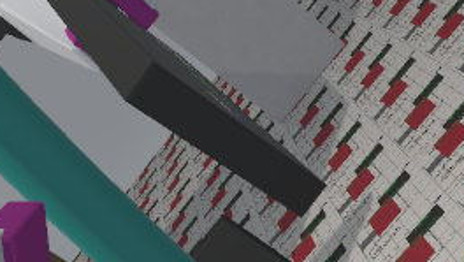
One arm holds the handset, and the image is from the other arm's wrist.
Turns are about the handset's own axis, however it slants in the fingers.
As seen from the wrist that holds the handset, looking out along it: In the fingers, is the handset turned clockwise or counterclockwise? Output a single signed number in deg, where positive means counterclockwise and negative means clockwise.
-5
